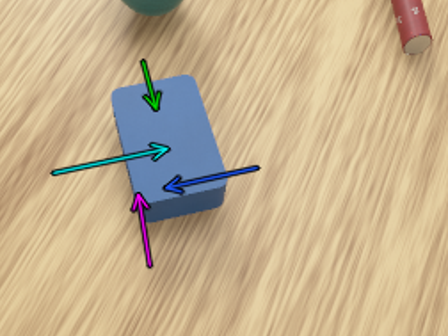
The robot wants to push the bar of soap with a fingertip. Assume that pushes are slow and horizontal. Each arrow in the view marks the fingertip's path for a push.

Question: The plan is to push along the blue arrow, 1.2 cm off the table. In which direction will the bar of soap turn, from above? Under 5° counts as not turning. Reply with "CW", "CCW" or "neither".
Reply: CW
